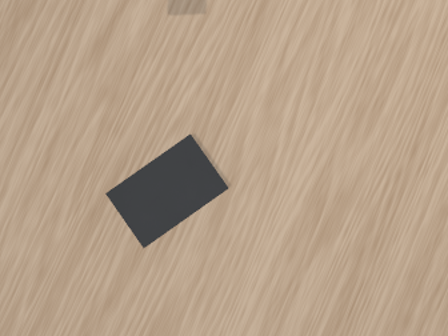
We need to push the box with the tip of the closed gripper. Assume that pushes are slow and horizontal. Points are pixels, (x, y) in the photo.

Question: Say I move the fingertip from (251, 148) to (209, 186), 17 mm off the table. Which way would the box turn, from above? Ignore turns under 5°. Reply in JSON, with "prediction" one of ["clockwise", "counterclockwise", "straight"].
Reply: {"prediction": "clockwise"}
